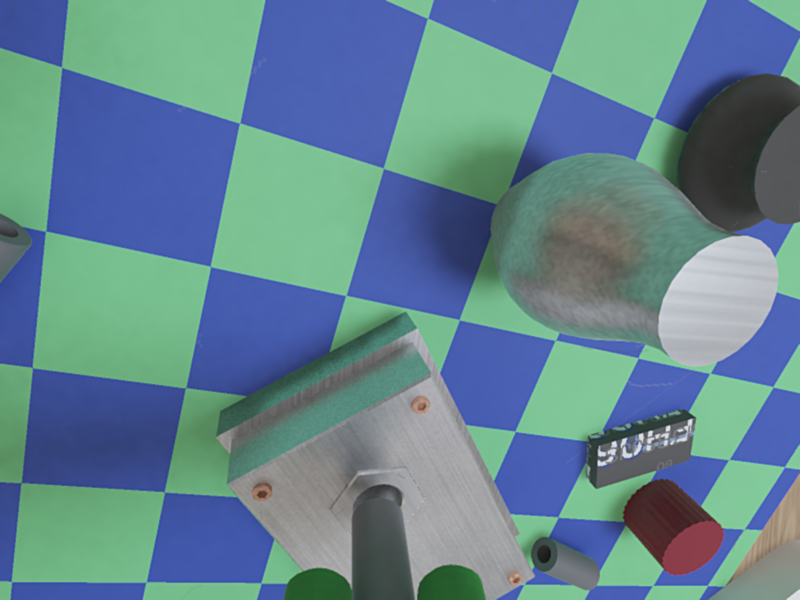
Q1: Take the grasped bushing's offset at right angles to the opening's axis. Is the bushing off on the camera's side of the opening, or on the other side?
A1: the camera's side
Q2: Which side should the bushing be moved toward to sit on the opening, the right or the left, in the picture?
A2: right
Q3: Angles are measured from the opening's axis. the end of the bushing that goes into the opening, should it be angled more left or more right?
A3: left
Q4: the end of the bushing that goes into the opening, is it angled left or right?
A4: right
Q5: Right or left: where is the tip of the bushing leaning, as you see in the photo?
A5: right
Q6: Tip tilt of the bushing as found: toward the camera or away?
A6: As found, the tip is tilted 6° away from the camera.
